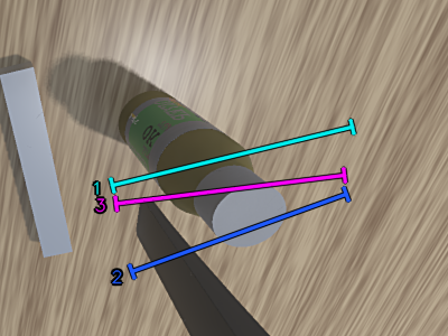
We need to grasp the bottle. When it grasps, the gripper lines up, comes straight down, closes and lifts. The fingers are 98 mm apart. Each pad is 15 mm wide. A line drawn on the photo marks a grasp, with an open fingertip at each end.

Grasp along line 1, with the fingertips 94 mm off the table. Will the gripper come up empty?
Yes.
